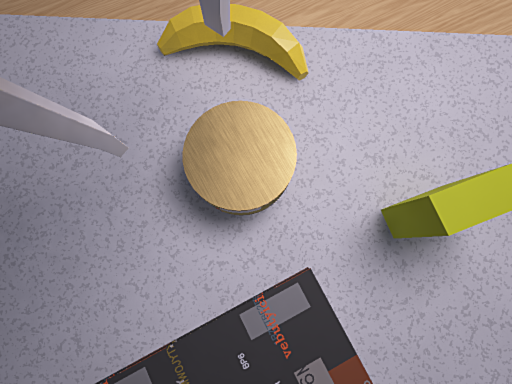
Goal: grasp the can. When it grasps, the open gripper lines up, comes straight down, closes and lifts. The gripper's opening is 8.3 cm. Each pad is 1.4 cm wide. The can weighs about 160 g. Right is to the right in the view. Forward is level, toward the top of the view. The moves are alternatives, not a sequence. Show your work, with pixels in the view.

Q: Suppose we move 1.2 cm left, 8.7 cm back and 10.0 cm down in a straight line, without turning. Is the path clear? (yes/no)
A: Path of the gripper's tip: [168, 83] to [183, 243]
Height above the table: 9.3 cm to -0.7 cm
After 7.8 cm, a finger hits the can at [226, 146].
Answer: no

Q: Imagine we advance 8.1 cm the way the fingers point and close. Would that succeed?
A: Open fingertips: [165, 176] and [227, 100]
Their height above the table: 1.2 cm
Way in: clear.
The fingers overlap it by 2.3 cm from their tips.
They meet a corner or a slope.
That's too steep for friction to hold.
Answer: No.
